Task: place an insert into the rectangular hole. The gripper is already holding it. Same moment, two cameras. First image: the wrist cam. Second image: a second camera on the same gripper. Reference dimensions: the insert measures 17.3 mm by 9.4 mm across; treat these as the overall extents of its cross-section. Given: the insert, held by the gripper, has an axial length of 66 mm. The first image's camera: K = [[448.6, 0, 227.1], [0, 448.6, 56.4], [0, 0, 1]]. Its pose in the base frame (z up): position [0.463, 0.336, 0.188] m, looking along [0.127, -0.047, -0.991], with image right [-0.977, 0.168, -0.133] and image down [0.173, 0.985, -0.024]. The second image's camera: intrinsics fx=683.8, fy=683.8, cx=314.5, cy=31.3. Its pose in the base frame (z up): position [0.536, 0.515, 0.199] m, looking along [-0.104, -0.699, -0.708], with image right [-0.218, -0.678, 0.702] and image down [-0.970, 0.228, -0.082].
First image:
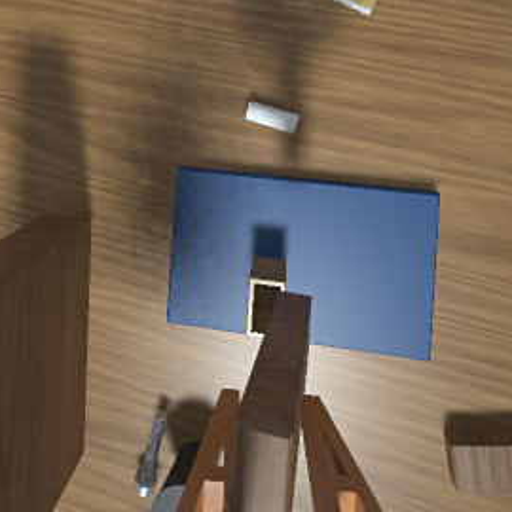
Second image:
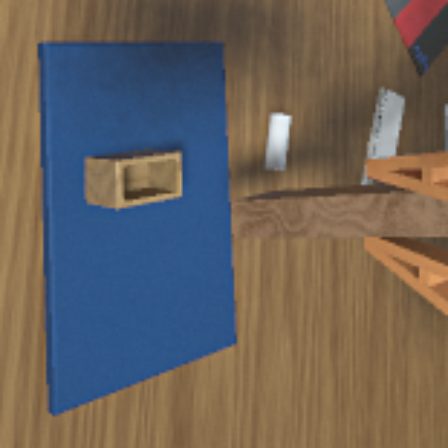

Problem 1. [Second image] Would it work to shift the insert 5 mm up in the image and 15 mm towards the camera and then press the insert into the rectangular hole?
Not yet. Swing the insert's rear end 8° down in the image and 7° towards the camera, pivoting on its tip. Then make that move, and slide it straight in.
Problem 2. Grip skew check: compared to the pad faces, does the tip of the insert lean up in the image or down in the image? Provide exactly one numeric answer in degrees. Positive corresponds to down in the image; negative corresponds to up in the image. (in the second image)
+12
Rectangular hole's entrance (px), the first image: x=265, y=309
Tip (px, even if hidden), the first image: x=293, y=323
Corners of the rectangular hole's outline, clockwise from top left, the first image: x=253, y=283, x=280, y=286, x=277, y=336, x=250, y=332
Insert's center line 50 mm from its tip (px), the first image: x=272, y=428
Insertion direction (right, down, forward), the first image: [0.13, 0.02, 0.99]
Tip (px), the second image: x=252, y=213
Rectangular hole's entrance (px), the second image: x=151, y=179
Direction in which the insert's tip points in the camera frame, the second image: [-0.79, 0.18, 0.58]
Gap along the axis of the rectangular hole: 29 mm
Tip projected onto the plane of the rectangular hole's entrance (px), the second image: x=189, y=203
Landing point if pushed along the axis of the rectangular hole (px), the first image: x=292, y=277
